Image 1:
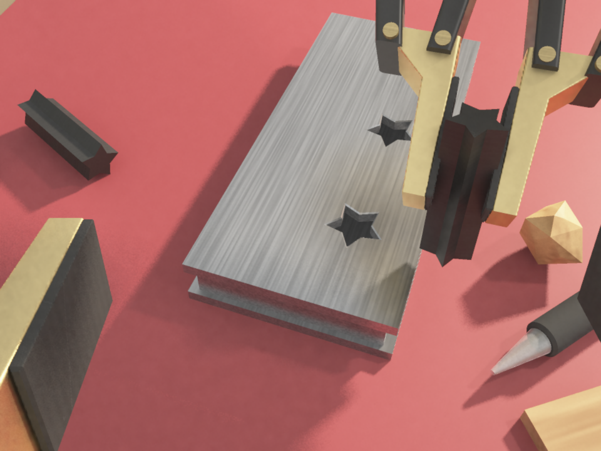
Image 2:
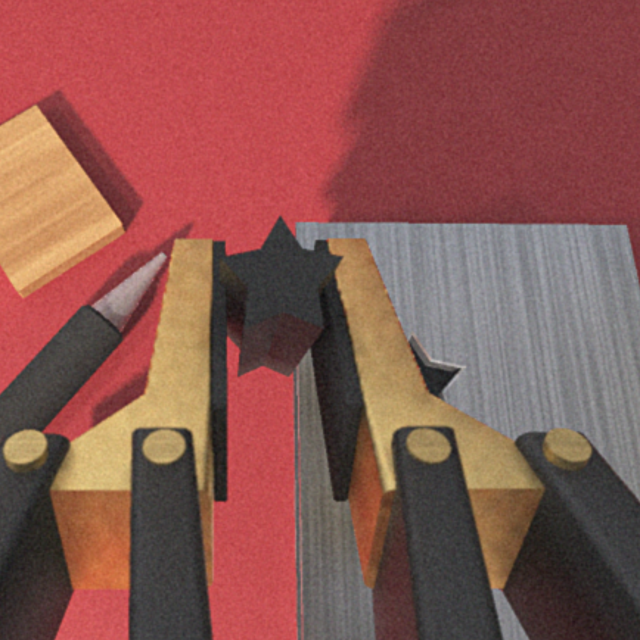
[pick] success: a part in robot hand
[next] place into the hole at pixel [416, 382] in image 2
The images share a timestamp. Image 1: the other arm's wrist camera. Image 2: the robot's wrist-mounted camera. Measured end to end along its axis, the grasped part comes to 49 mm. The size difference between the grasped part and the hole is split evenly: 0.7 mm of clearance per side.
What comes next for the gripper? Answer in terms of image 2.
Tilt the part's rear end 4.6° toward the top of the picture, pivoting on its leading end. Move the part 31.2 mm to the right and 6.8 mm toward the bottom of the picture. Then slide it straight in.
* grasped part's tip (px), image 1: (446, 248)
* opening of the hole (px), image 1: (355, 224)
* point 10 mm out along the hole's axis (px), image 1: (357, 205)
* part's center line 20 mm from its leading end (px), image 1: (457, 201)
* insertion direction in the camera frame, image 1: [-0.01, 0.65, 0.76]
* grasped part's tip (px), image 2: (262, 342)
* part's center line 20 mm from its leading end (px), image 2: (268, 321)
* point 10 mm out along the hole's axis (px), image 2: (428, 371)
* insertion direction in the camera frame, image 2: [0.04, 0.38, 0.92]
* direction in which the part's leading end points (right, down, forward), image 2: [0.01, 0.30, 0.95]
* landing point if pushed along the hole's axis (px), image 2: (261, 350)
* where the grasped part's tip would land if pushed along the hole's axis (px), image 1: (442, 262)
